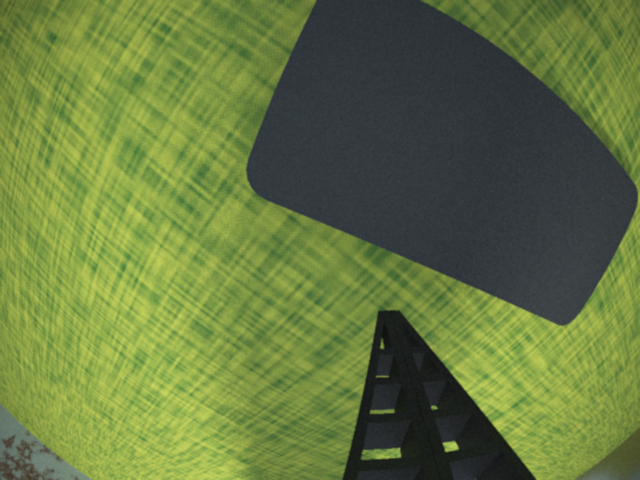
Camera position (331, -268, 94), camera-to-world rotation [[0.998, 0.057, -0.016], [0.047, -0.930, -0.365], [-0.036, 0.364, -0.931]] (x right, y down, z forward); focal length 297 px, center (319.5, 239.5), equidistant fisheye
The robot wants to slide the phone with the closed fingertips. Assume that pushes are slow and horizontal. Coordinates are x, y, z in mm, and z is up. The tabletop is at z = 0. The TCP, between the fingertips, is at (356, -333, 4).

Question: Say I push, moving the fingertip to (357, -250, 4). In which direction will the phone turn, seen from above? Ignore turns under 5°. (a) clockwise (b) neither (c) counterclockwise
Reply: a
